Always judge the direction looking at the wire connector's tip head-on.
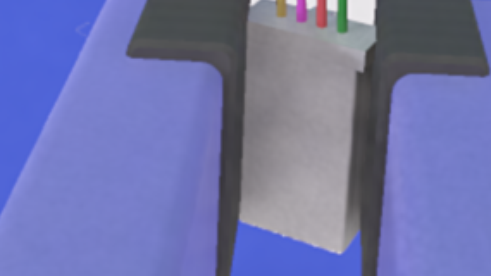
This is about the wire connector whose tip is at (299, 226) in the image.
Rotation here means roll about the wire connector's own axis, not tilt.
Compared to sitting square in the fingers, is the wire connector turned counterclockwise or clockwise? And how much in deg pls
counterclockwise, 24°
